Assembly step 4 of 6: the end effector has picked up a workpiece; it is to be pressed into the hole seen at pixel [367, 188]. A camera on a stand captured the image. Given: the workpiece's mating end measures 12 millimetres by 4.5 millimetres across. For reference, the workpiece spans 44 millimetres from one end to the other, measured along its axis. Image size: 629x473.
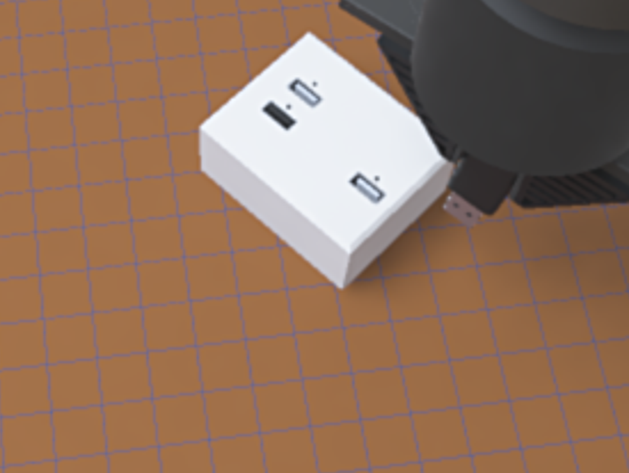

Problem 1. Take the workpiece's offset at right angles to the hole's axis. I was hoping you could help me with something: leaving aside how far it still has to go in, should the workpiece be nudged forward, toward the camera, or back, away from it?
back
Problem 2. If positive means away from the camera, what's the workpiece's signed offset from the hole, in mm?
-3.2 mm
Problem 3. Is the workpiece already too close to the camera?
Yes
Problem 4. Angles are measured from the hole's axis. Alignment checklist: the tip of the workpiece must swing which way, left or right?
right
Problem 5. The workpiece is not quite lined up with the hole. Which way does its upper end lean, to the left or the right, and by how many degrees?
To the right, 8.3°
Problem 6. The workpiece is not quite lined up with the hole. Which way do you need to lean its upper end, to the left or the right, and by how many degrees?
To the left, 8.3°
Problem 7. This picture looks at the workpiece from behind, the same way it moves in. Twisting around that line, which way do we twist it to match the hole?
Clockwise.
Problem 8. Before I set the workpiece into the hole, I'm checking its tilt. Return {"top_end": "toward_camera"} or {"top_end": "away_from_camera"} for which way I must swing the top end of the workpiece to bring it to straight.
{"top_end": "toward_camera"}
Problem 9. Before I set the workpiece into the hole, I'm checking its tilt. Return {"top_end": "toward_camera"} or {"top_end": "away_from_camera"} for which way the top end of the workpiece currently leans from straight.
{"top_end": "away_from_camera"}
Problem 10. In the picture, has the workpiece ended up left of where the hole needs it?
No
